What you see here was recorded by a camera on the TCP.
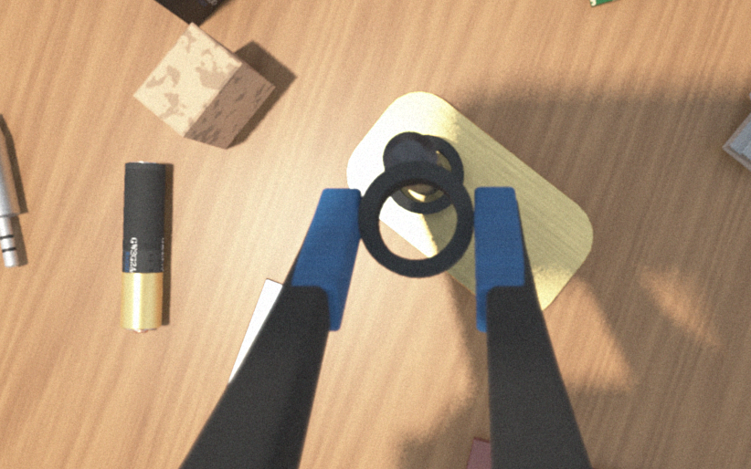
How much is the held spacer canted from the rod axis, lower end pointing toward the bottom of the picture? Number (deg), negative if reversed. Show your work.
Lower end at [418, 222]
10 mm back along its center line: [415, 216]
If it were straight, that would be at [415, 223]
The difference has a component of 6.3 px toward the top of the picture
At about 5.76 px/mm, that's 6.3 / 5.76 = 1.1 mm
Its rear end leans asin(1.1 / 10) = 6° that way, so its lower end points toward the bottom of the picture
So: 6
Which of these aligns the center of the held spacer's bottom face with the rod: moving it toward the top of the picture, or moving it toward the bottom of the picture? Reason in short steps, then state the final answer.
Lower end at [418, 222], rod at [408, 157]
Gap along the axis ≈ 1.2 mm
Pushed straight on, it lands at [418, 222]
Its miss has a component of 65.3 px toward the bottom of the picture
Scale that way ≈ 5.33 px/mm
Offset = 65.3 / 5.33 = 12.3 mm
So: up
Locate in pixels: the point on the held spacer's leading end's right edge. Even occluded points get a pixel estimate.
[474, 222]
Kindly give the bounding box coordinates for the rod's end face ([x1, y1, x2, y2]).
[391, 140, 426, 175]
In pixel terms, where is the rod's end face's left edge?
[391, 157]
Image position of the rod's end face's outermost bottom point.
[408, 175]
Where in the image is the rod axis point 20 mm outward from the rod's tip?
[400, 148]
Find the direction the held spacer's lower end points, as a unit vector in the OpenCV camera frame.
[0.06, 0.13, 0.99]
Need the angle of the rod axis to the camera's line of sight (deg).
6
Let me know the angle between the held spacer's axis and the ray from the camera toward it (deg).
7
